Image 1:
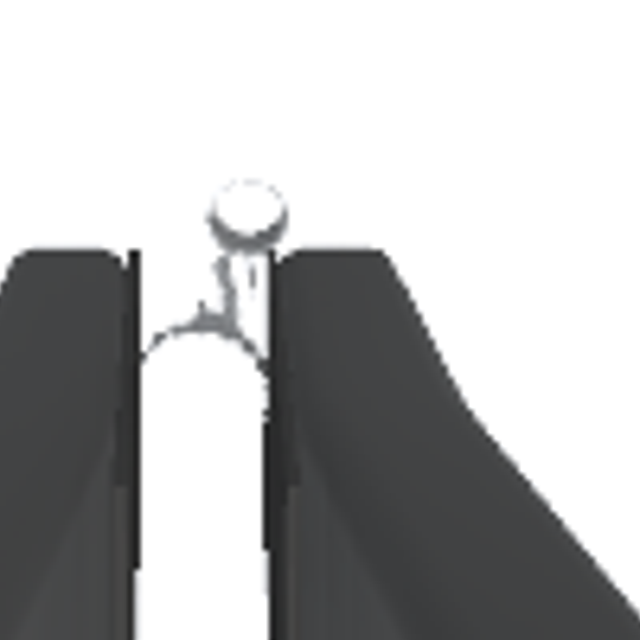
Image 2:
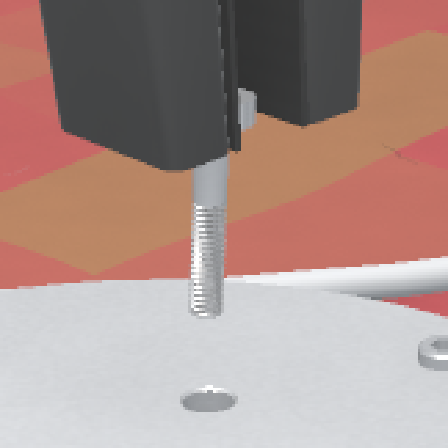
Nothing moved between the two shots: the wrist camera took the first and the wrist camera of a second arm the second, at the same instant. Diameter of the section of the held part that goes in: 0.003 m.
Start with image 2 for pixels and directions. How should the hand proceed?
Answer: Tilt the held part's rear end 3° left and 3° to the near side, pivoting on its tip. Move the held part 1 mm to the near side. Then guide it straight in.
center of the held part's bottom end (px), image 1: [232, 275]
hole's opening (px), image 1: [247, 219]
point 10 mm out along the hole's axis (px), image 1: [245, 272]
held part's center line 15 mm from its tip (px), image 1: [207, 367]
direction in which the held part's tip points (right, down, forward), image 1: [0.11, -0.28, 0.96]
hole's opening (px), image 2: [208, 399]
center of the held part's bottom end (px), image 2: [205, 312]
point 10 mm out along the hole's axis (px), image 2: [205, 294]
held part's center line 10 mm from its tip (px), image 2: [209, 201]
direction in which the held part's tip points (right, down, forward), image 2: [0.00, 0.90, 0.43]
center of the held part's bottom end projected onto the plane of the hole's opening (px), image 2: [208, 393]
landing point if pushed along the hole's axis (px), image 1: [235, 234]

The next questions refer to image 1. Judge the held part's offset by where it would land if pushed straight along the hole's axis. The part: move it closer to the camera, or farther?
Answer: Closer

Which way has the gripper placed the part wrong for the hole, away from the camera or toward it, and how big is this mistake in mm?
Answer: Away from the camera, 1 mm.
